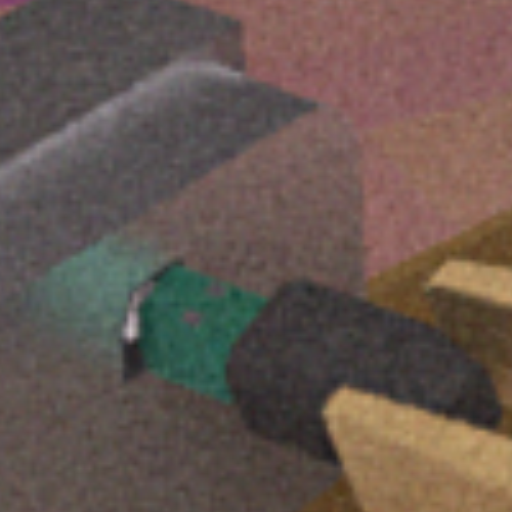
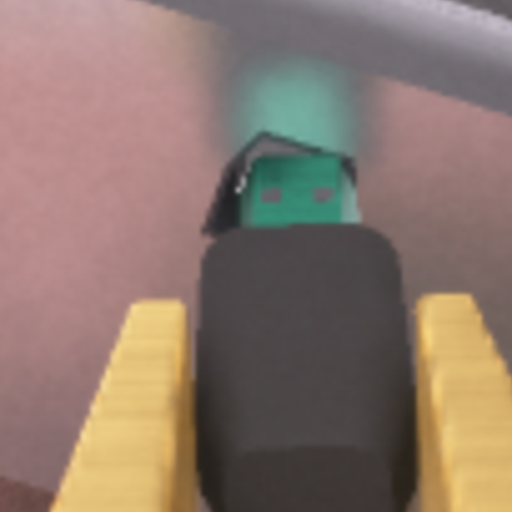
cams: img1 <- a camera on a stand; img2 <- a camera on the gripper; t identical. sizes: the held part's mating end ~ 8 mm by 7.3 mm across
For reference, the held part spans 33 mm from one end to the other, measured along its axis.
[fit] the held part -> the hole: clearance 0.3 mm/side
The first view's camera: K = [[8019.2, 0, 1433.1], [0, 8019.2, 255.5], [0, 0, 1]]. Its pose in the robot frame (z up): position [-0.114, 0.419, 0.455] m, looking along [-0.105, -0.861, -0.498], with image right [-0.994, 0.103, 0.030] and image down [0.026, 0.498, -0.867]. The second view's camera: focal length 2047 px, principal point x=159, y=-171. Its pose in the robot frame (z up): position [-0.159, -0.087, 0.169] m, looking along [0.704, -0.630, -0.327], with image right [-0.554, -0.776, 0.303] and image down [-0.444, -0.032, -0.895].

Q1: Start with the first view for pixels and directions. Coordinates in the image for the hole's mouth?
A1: x=158, y=317
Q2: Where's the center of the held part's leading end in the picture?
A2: x=164, y=312
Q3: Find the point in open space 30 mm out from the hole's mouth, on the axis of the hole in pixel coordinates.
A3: x=433, y=421
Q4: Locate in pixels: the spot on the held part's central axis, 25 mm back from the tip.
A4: x=393, y=399
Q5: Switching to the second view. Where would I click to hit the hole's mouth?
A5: x=286, y=199
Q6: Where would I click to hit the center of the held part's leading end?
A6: x=297, y=201
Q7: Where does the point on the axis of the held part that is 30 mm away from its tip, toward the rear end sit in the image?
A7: x=307, y=478
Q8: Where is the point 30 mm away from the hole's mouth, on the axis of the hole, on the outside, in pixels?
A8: x=294, y=476
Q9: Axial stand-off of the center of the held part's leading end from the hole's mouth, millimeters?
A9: 0 mm
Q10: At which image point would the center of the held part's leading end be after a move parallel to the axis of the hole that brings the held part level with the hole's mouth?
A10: x=297, y=200
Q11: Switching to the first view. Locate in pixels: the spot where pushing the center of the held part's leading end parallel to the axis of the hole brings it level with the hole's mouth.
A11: x=163, y=312
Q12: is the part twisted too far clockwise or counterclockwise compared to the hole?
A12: counterclockwise
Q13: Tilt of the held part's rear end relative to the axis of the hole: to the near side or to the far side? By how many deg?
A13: 0 degrees
